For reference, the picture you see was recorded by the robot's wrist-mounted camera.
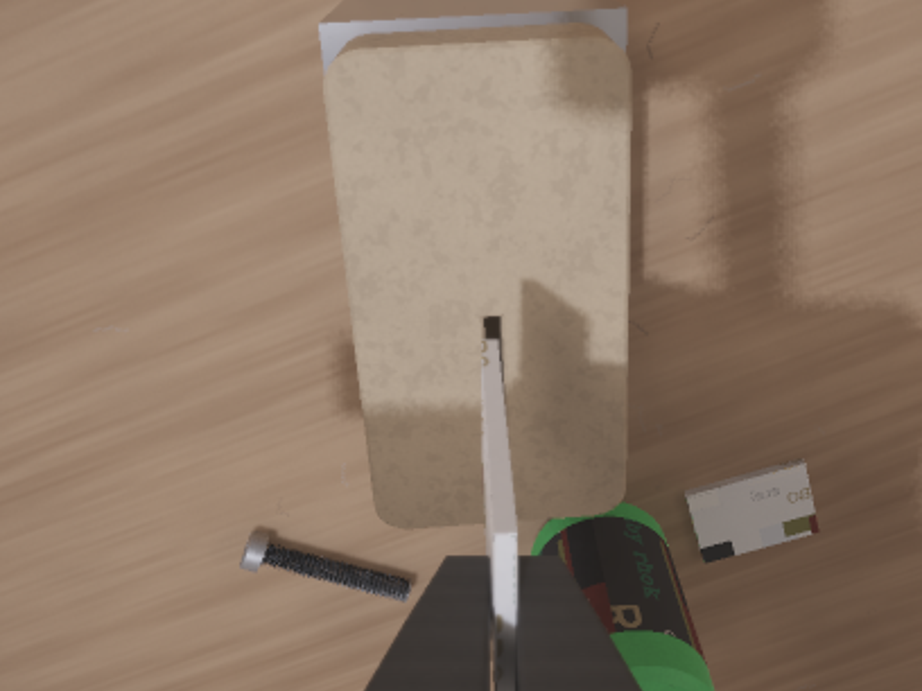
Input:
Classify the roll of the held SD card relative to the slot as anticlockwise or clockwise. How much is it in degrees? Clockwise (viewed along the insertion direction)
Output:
Clockwise, 2°
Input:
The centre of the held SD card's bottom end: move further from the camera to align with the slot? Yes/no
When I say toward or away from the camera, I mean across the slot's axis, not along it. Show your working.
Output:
Leading end at (490, 418), slot at (496, 384)
Gap along the axis ≈ 25.9 mm
Pushed straight in, it lands at (483, 320)
Its miss has a component of 64.7 px nearer to the camera
Scale that way ≈ 5.35 px/mm
Offset = 64.7 / 5.35 = 12.1 mm
Final answer: Yes
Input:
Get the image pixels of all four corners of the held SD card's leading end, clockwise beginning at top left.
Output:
(480, 339), (497, 338), (498, 491), (482, 492)
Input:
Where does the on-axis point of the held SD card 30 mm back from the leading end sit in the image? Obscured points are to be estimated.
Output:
(504, 616)
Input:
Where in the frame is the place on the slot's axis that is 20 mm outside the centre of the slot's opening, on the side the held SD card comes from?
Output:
(502, 464)
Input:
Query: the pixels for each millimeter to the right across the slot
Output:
6.1
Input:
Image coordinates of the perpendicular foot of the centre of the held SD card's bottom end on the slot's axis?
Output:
(505, 492)
